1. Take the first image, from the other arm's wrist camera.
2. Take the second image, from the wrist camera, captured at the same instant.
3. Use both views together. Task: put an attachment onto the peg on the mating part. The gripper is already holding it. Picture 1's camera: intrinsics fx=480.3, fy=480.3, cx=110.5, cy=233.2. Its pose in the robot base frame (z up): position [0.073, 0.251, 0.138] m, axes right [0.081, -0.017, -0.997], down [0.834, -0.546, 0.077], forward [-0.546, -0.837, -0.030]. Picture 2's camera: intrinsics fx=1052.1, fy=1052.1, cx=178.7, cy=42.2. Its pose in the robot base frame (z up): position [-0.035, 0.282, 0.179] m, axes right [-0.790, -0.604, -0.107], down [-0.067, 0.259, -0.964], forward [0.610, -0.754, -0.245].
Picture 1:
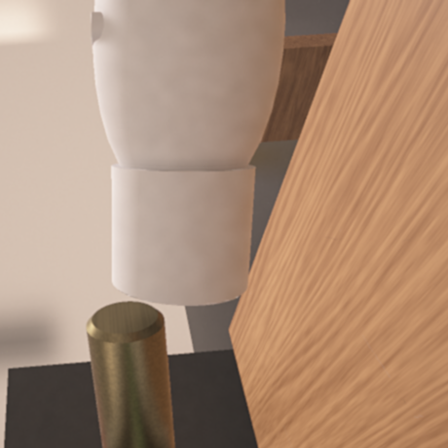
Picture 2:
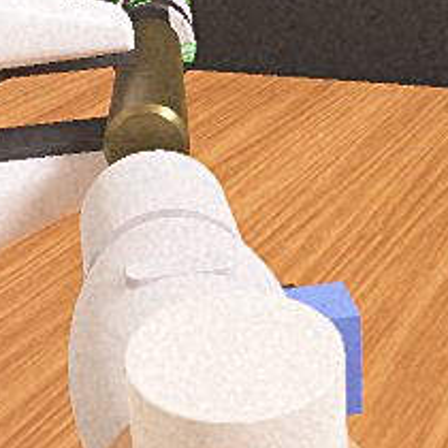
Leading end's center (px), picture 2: (154, 218)
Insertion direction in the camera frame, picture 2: [-0.02, -0.20, 0.98]
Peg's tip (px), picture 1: (124, 316)
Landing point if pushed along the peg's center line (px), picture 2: (154, 206)
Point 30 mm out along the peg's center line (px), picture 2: (142, 241)

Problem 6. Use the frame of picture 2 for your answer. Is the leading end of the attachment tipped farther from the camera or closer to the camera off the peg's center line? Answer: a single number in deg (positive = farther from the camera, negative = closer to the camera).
-5.5

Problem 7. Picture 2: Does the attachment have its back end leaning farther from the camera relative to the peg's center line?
Yes
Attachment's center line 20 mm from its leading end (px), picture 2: (174, 305)
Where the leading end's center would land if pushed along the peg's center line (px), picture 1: (180, 309)
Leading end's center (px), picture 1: (178, 282)

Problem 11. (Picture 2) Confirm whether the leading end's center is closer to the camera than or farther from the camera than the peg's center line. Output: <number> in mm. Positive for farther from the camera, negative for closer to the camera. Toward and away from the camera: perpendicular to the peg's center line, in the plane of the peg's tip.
7.7
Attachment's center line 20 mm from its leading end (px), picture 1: (183, 131)

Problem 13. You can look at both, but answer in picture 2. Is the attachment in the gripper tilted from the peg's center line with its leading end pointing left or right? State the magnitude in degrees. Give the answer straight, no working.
6.5 degrees left

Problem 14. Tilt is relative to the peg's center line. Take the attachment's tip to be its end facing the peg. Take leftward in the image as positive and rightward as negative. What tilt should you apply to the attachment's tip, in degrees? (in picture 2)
-6.5°
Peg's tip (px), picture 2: (146, 147)
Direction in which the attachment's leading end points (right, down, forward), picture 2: [-0.13, -0.30, 0.95]

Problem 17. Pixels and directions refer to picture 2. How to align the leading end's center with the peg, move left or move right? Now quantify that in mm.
1.1 mm left

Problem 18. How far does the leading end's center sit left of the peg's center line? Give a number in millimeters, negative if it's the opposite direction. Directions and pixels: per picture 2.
-1.1

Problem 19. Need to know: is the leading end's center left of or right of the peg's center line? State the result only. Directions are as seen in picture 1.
Right

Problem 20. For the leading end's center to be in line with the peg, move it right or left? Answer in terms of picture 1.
Left
